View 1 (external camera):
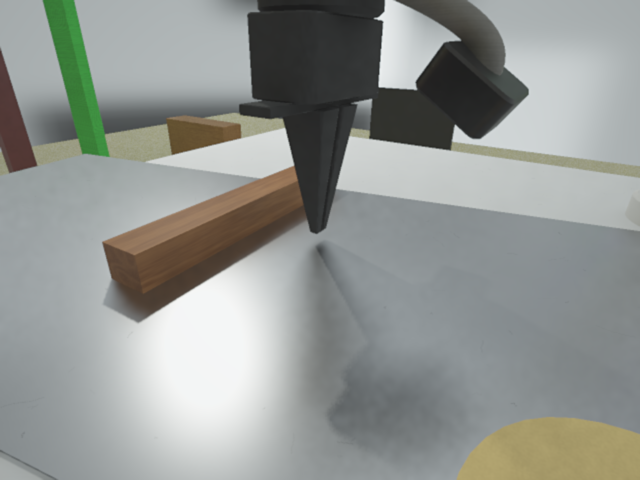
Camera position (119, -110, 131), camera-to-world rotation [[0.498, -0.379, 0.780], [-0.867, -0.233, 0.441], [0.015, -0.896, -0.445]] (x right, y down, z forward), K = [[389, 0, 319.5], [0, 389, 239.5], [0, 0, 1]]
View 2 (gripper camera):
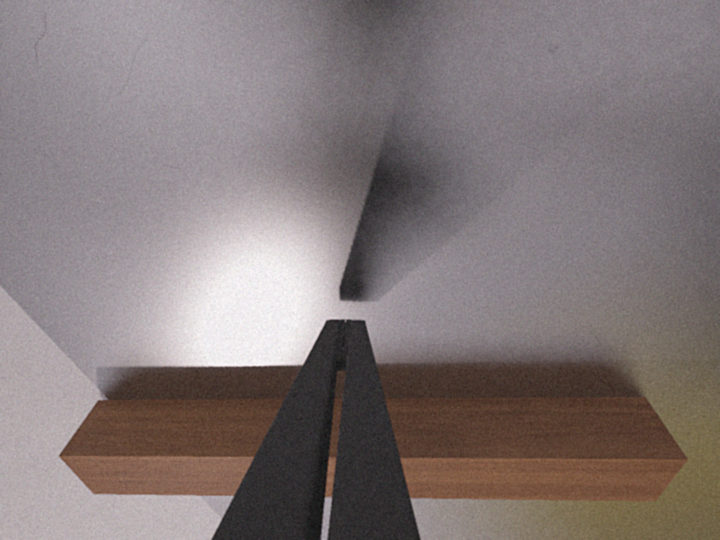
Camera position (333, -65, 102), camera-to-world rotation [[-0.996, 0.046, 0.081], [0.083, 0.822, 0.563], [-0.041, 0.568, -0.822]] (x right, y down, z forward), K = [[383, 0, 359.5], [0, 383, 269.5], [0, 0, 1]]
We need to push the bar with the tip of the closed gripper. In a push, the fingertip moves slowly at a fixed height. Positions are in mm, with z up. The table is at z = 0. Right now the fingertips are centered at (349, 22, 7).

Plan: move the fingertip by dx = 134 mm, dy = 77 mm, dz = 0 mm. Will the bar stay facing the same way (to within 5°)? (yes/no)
no

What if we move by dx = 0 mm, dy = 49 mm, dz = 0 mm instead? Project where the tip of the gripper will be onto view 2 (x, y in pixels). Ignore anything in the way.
(358, 413)
